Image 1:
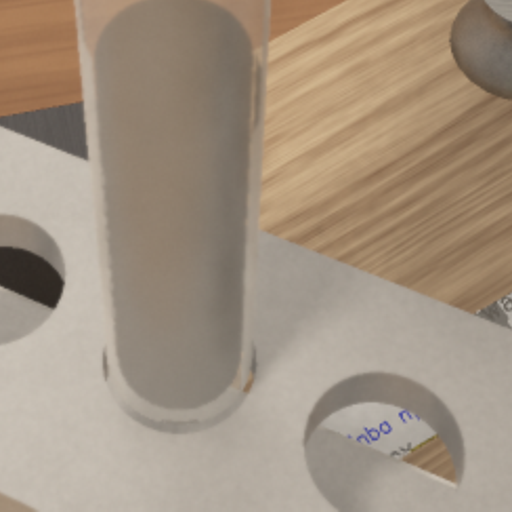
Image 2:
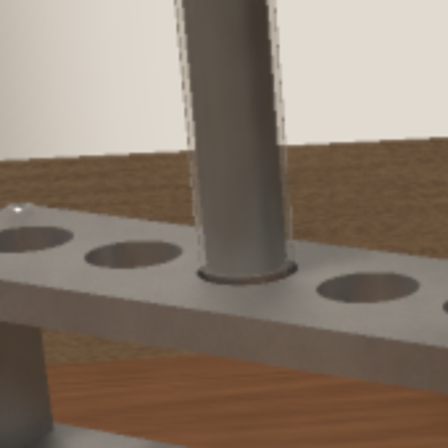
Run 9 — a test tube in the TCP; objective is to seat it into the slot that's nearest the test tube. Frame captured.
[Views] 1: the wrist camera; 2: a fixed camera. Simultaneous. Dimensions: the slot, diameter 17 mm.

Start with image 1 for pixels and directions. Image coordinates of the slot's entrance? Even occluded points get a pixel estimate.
(179, 359)
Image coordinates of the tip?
(179, 358)
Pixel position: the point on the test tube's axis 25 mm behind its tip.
(177, 237)
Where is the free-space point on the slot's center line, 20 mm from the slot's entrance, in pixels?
(177, 264)
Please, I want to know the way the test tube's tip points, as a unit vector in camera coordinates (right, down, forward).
[0.01, 0.70, 0.72]
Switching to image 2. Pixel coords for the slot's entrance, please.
(247, 270)
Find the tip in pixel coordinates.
(247, 269)
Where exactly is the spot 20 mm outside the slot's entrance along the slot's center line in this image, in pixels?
(237, 152)
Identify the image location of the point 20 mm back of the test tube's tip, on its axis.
(237, 151)
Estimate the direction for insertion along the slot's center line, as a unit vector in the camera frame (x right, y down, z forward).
[0.02, 0.90, 0.44]
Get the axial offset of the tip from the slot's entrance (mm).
0.1 mm
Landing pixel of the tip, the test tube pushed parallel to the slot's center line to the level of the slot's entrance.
(247, 270)
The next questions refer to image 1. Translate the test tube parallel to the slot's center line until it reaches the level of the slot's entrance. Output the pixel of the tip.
(179, 359)
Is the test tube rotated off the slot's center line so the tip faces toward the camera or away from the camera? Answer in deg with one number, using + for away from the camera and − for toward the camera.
0
